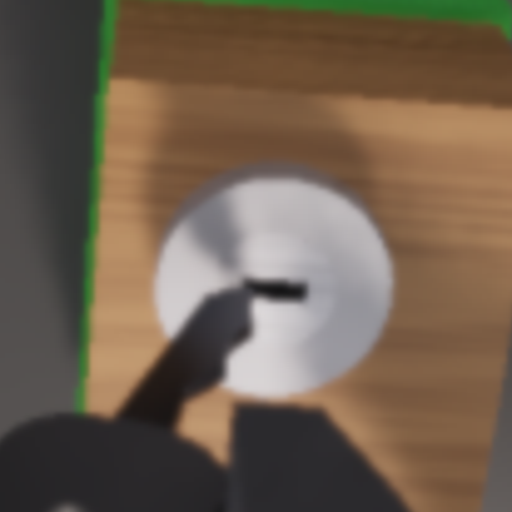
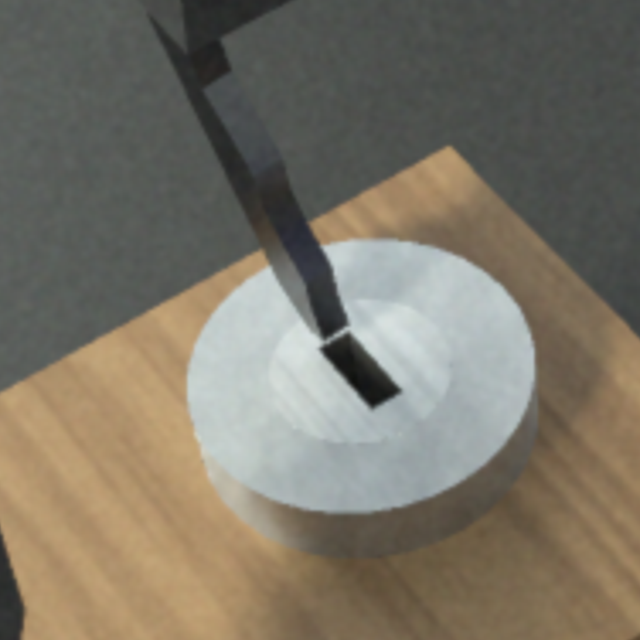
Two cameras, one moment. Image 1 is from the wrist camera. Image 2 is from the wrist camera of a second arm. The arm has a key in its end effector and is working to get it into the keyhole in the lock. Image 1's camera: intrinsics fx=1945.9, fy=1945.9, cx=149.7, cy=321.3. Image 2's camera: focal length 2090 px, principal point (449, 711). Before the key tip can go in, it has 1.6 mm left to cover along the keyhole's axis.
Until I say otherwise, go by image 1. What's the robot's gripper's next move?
Tilt the key's tail end 20° to the right, pivoting on its tip. Move the key 3 mm to the right. Then slide it straight in.
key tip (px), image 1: (244, 296)
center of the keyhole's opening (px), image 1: (273, 290)
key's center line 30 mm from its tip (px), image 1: (133, 450)
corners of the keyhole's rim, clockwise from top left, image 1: (241, 275), (308, 280), (306, 304), (239, 299)
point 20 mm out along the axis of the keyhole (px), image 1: (283, 380)
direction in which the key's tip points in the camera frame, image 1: [0.35, -0.45, 0.82]
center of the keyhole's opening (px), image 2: (360, 370)
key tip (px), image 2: (330, 328)
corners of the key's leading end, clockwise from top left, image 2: (311, 332), (337, 314), (350, 324), (324, 342)
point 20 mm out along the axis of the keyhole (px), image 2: (321, 147)
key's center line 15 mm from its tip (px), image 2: (239, 137)
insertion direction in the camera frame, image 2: [0.07, 0.51, 0.86]
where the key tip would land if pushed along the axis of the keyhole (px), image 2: (333, 344)
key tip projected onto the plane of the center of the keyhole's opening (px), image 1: (243, 289)

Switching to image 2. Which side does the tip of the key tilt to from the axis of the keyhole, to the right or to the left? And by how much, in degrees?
right, 13°

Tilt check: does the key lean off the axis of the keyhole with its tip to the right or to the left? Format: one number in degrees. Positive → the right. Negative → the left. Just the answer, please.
13
